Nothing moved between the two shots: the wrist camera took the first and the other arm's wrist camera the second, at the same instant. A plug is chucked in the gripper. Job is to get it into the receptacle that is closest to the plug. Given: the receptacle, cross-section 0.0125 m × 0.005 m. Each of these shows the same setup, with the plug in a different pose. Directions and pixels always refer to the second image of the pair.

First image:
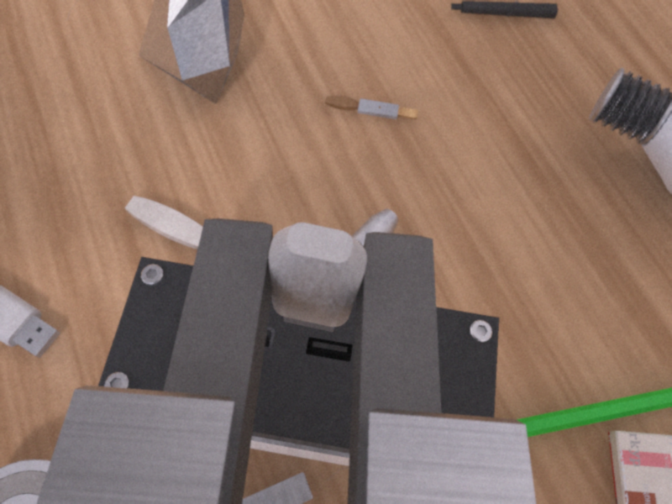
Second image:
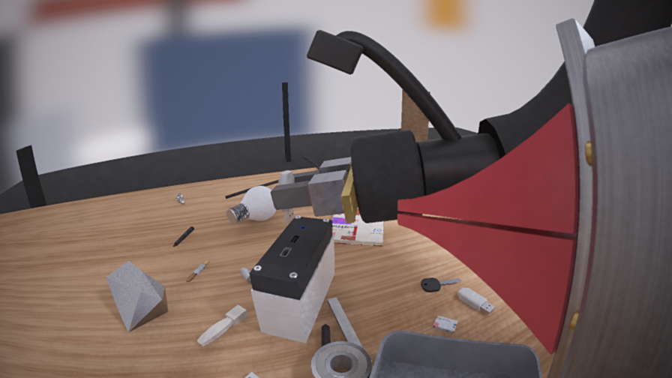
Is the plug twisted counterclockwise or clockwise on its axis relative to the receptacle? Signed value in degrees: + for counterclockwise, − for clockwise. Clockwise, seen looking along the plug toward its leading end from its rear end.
-2
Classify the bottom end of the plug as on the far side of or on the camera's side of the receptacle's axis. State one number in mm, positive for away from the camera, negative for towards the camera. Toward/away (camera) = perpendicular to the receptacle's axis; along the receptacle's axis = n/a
-4.3
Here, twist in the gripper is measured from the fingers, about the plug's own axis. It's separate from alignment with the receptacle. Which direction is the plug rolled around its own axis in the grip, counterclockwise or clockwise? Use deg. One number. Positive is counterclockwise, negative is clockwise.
-7
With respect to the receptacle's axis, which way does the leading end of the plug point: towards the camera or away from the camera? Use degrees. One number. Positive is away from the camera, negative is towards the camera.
-3
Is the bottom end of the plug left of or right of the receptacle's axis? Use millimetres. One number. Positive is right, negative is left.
-3.5
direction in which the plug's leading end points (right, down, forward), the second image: [0.01, 0.95, 0.32]

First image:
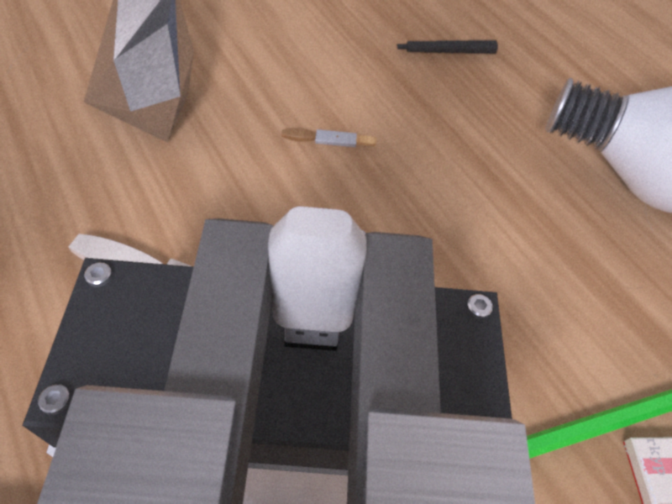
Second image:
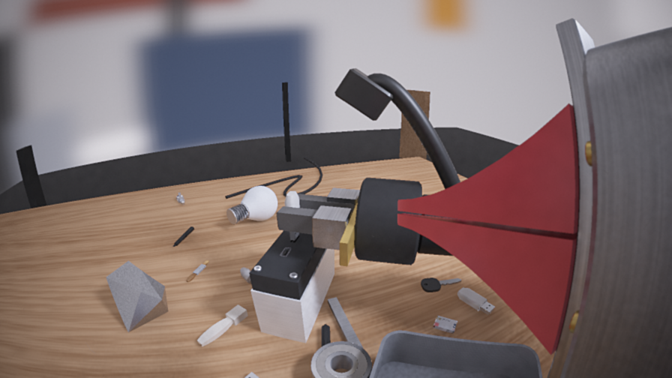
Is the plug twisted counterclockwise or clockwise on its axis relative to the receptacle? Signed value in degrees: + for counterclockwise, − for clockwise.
0
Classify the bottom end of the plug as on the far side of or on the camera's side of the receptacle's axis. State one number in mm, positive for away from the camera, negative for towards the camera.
0.0
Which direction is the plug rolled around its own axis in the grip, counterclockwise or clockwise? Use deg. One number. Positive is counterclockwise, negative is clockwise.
0
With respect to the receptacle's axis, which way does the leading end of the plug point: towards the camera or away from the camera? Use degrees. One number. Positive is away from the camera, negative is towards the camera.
0
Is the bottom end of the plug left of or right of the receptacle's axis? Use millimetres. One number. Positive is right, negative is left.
0.0
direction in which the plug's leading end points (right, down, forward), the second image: [0.01, 0.93, 0.36]

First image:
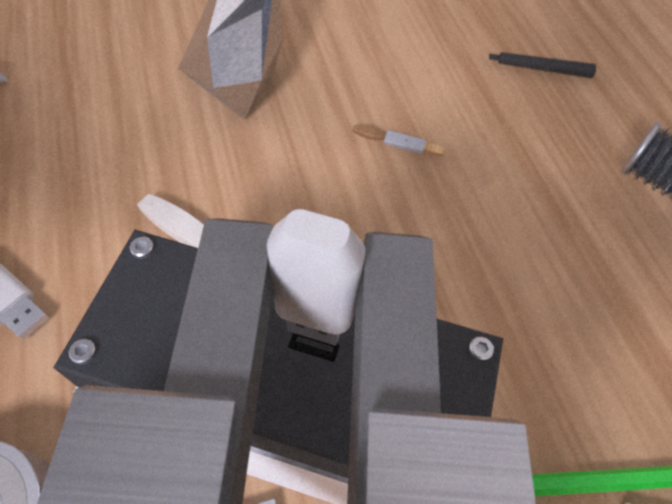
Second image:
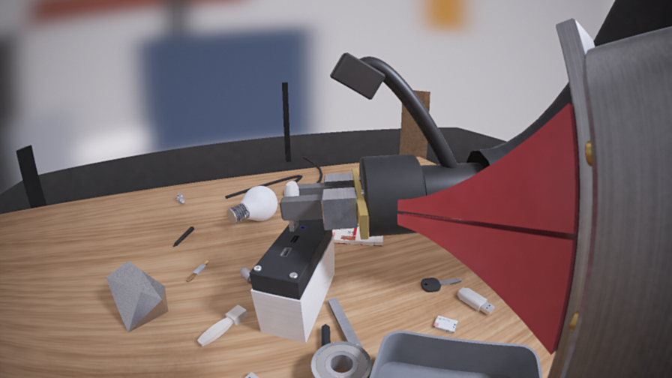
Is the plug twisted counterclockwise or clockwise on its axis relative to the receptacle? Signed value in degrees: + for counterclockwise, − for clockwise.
0
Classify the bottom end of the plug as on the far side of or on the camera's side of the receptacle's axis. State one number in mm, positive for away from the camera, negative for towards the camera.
0.0
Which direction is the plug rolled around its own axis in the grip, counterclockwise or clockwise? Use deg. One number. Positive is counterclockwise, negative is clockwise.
-13
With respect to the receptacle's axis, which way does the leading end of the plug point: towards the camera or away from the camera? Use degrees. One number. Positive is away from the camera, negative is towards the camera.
0
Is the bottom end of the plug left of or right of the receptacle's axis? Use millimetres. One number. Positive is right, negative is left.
+0.2
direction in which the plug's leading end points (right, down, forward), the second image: [0.01, 0.93, 0.37]

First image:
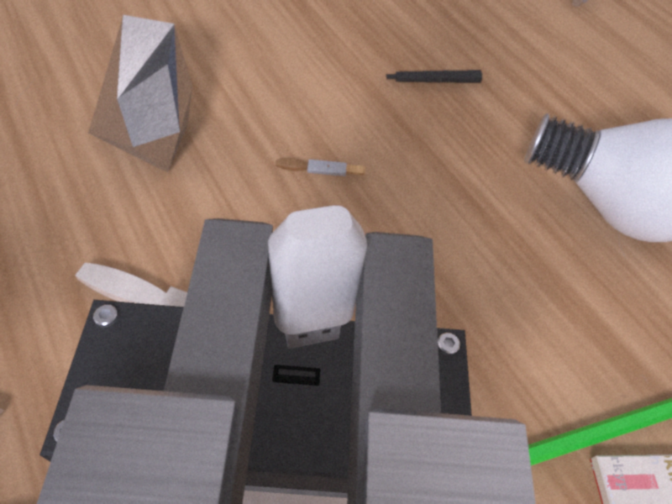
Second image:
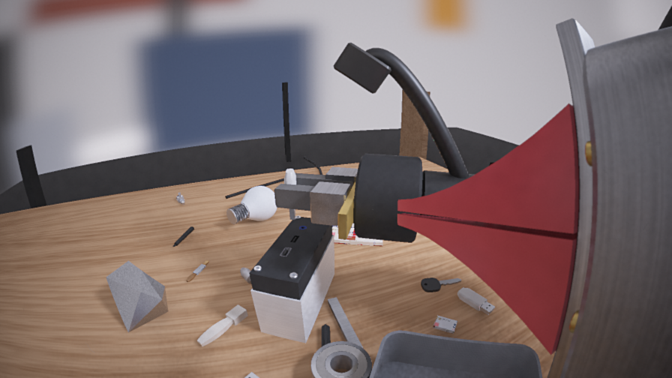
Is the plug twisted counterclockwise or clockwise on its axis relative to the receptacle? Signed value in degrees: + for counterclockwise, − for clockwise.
+17
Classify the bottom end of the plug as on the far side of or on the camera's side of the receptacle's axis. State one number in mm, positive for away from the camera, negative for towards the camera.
+3.7
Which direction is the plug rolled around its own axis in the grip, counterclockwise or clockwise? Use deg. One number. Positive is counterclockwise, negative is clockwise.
+17
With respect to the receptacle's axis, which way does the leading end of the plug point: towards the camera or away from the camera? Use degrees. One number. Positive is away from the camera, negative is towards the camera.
0
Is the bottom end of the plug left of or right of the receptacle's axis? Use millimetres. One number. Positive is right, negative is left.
-0.2
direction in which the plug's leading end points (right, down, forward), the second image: [0.01, 0.93, 0.36]

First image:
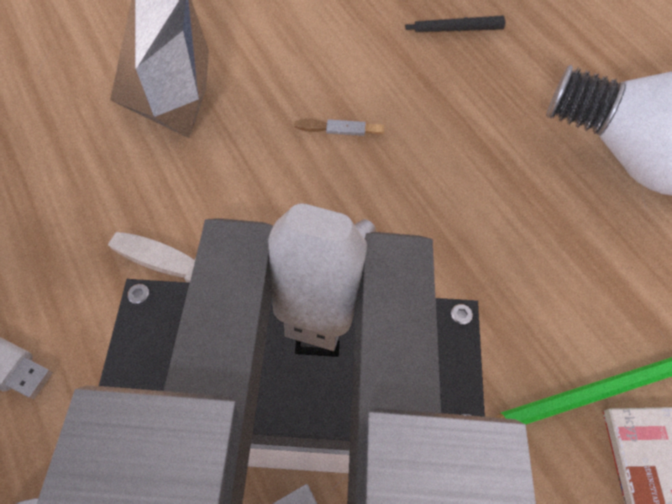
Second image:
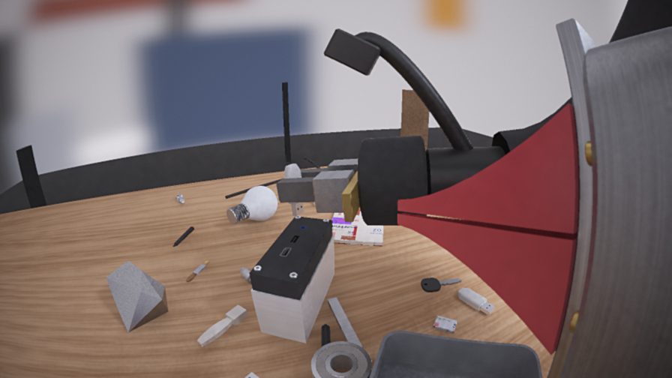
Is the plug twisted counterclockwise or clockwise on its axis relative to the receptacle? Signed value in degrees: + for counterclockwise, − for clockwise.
-13
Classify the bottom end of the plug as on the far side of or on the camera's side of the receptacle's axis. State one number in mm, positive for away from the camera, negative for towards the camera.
-2.4
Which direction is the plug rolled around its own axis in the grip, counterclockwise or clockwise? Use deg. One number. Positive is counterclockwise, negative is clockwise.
-13
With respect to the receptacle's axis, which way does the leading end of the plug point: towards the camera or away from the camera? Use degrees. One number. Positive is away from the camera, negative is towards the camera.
-5
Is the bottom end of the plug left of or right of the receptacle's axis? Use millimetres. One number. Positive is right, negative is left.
+5.1
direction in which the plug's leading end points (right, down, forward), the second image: [0.11, 0.95, 0.29]
